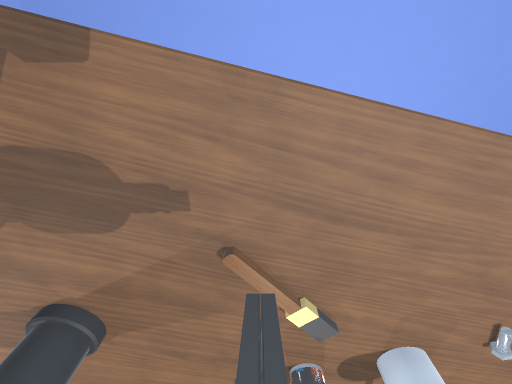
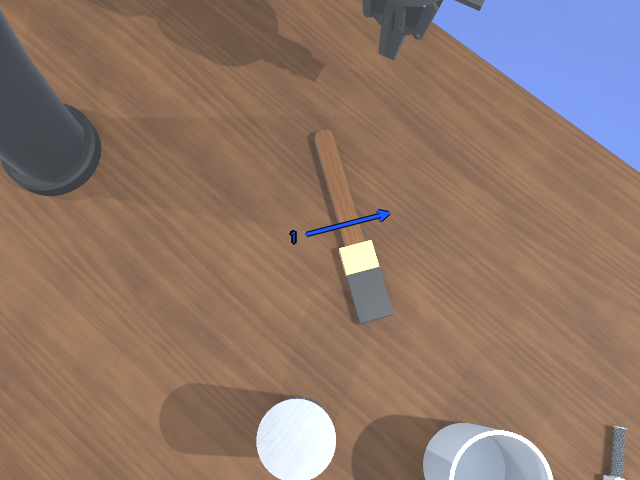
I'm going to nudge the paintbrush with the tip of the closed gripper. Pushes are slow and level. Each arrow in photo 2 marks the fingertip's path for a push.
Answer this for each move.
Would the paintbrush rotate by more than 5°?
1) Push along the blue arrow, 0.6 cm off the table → Yes
